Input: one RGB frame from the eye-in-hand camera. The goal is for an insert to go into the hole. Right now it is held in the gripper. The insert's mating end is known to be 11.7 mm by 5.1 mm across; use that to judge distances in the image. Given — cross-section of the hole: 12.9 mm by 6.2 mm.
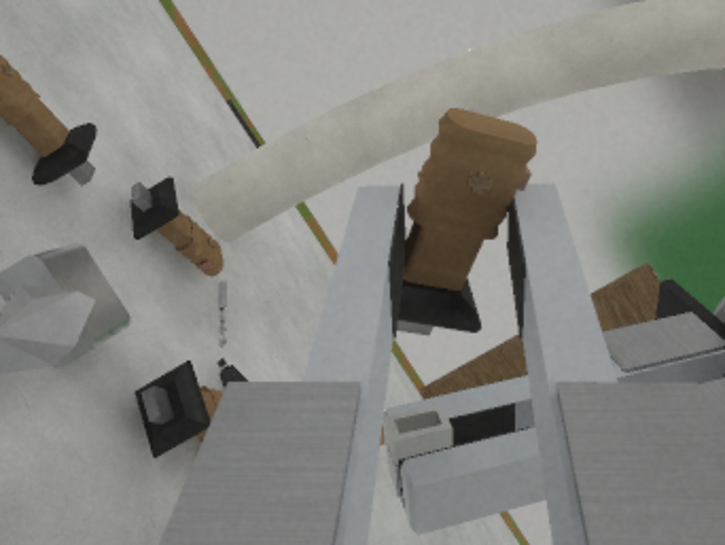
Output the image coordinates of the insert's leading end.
(408, 326)
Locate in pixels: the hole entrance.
(418, 421)
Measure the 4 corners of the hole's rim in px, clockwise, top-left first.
(393, 419), (436, 410), (442, 424), (399, 434)
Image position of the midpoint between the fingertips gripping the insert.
(456, 216)
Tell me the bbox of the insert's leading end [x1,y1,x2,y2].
[388, 317, 428, 335]
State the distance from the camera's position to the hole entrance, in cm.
21.3 cm
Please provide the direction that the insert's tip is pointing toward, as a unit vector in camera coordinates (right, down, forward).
[-0.31, 0.80, 0.52]
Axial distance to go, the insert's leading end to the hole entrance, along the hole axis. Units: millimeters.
29.3 mm
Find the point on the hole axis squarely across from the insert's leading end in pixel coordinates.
(414, 339)
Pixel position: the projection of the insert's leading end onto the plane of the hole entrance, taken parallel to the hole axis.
(412, 407)
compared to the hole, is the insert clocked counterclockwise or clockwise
clockwise
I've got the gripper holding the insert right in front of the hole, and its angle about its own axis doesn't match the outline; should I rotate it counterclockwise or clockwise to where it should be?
Rotate it 7° counterclockwise.
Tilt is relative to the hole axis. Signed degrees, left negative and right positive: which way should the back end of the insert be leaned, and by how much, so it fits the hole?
-20°
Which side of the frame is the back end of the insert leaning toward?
Right
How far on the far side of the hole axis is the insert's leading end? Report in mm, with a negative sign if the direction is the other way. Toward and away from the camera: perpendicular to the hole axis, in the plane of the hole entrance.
6.1
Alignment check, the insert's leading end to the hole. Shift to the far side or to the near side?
Near side
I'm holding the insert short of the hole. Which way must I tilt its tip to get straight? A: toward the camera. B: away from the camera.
A
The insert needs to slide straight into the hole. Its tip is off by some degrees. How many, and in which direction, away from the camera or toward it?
5 degrees, away from the camera.
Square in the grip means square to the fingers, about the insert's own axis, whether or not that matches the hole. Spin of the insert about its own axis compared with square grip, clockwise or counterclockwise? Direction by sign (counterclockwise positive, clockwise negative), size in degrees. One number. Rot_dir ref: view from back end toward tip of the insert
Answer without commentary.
10
